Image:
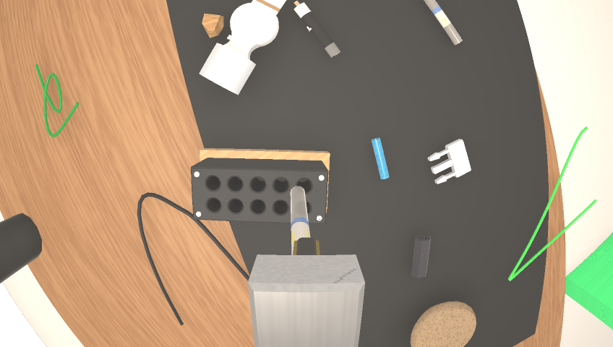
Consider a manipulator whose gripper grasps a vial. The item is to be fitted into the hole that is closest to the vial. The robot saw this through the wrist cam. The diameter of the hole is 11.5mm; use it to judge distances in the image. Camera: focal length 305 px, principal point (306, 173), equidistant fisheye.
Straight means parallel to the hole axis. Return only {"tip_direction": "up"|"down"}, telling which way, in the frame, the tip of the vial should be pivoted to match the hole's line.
{"tip_direction": "down"}
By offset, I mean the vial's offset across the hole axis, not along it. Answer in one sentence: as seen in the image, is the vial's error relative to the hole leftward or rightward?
Its error is leftward.
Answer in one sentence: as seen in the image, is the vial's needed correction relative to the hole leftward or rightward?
Its needed correction is rightward.
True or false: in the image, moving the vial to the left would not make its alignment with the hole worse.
False
